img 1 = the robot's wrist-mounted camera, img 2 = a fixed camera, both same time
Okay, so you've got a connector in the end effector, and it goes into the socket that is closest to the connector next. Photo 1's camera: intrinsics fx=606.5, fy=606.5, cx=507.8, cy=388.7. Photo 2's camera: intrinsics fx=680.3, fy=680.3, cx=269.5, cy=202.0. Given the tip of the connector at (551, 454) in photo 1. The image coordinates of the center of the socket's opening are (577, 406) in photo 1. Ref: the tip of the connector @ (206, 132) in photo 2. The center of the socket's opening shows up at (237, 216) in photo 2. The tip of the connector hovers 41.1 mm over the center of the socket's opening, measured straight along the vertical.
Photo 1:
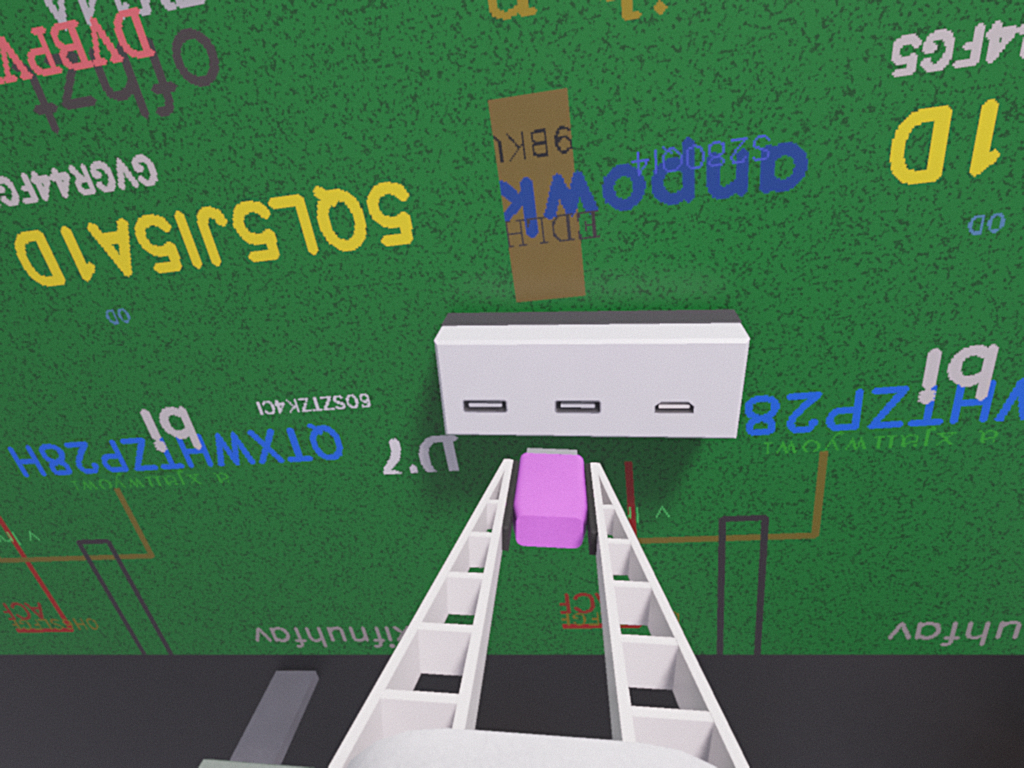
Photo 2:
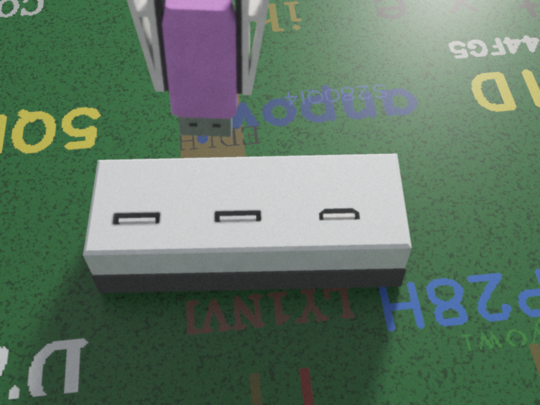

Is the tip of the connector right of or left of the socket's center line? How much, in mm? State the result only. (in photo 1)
left, 8.0 mm
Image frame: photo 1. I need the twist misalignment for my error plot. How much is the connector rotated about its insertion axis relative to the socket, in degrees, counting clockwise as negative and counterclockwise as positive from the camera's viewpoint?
-2.7°
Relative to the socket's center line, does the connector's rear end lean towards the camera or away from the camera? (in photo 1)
towards
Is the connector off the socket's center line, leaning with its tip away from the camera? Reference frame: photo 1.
yes
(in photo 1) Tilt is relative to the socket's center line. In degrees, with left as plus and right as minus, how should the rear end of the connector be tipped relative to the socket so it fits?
+1.8°
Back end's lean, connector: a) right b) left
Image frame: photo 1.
a
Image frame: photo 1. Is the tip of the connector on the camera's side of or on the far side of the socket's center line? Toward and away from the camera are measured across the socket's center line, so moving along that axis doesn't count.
camera's side
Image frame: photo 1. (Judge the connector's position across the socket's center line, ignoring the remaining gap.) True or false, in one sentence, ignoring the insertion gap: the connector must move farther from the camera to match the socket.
True, it must move farther from the camera.
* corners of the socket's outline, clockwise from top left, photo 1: (555, 401), (600, 401), (599, 412), (556, 412)
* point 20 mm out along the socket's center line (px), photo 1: (577, 434)
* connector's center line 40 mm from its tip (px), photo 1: (549, 519)
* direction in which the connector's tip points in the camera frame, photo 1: [0.08, -0.32, 0.94]
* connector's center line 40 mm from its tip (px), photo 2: (199, 19)
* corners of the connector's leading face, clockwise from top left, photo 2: (181, 126), (232, 128), (231, 137), (179, 135)
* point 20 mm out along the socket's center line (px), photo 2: (234, 183)
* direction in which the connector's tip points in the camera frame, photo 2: [-0.03, 0.67, 0.74]
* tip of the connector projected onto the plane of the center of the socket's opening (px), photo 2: (216, 205)
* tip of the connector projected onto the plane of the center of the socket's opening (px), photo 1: (557, 395)
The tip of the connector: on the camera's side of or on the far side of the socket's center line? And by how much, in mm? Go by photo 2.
far side, 5.8 mm
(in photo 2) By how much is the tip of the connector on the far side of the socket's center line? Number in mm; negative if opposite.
+5.8
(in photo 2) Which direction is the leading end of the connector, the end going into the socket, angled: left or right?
left
